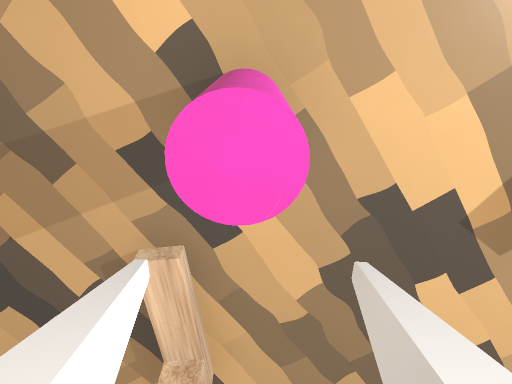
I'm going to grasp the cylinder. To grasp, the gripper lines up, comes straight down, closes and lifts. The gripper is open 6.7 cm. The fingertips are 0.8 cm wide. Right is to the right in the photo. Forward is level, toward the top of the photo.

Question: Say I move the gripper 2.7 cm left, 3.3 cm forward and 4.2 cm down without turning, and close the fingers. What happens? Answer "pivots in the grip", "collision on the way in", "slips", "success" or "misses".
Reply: collision on the way in

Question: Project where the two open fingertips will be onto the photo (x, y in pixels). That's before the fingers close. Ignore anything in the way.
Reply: [102, 135] and [268, 137]

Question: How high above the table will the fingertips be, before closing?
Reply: 7.2 cm

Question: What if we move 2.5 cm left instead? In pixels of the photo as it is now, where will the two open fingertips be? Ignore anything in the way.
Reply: [72, 267] and [278, 270]

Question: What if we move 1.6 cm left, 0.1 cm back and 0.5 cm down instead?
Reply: [106, 260] and [302, 262]

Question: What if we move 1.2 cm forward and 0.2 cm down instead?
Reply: [145, 232] and [355, 235]

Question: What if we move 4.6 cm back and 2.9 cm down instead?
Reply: [181, 308] and [323, 310]

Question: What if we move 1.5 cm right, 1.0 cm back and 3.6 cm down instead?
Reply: [210, 235] and [360, 237]

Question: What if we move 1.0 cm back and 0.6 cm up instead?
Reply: [146, 304] and [354, 305]

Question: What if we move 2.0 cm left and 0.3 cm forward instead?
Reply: [85, 259] and [292, 262]

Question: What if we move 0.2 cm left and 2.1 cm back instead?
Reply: [150, 315] and [338, 317]
